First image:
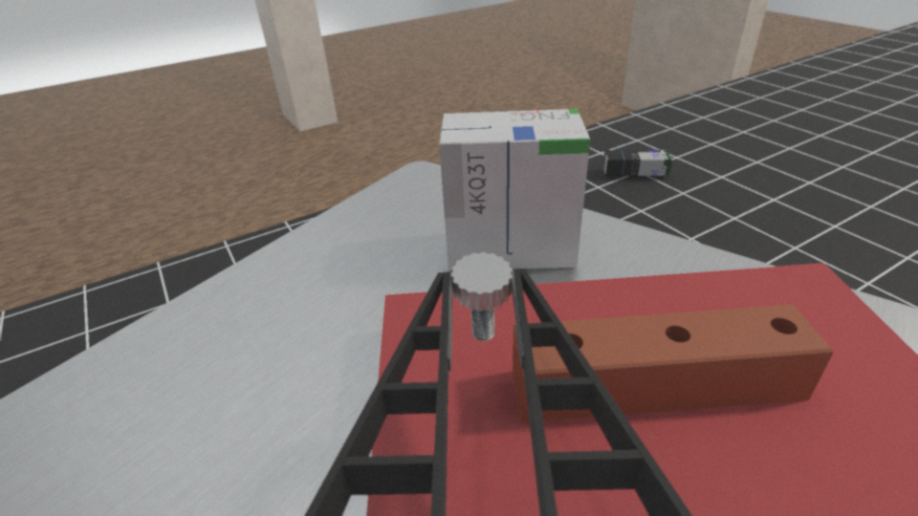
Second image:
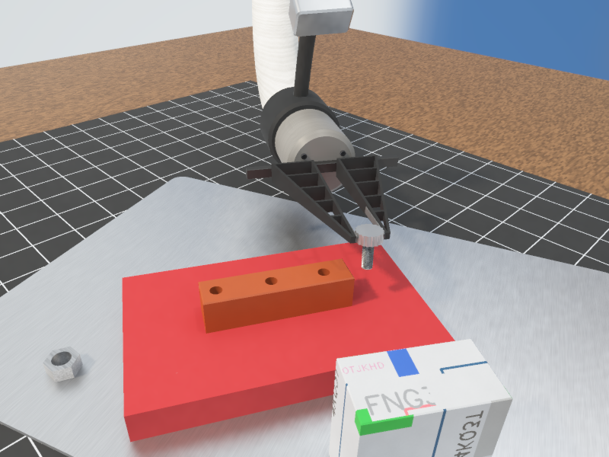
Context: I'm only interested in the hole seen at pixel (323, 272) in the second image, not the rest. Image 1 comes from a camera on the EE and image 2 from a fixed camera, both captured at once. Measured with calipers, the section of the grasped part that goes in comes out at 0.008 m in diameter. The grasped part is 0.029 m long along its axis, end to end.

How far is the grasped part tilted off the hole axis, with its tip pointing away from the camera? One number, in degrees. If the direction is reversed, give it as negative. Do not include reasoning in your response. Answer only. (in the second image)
-4.5

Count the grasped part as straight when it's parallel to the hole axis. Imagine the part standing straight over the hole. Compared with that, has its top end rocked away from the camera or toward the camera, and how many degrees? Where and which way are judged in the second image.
Away from the camera, 4.5 degrees.

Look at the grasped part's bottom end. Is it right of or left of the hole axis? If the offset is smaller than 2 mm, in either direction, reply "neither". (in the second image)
right

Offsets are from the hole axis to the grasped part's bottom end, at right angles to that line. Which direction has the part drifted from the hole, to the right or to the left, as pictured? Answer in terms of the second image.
It has drifted to the right.

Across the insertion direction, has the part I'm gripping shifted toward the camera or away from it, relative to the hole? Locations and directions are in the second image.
It has shifted away from the camera.

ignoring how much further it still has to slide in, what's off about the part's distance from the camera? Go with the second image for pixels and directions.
it's too far
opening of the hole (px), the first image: [570, 341]
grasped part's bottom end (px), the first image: [483, 333]
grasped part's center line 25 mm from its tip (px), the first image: [481, 280]
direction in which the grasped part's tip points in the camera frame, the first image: [0.05, 0.76, 0.65]
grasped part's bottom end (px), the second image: [366, 267]
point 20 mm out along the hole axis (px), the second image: [325, 248]
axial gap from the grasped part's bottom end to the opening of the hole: 2.2 mm
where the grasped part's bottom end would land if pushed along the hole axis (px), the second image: [366, 269]
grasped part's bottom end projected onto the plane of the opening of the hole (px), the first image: [483, 337]

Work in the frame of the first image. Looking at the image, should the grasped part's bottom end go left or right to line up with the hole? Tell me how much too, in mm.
right, 30.1 mm
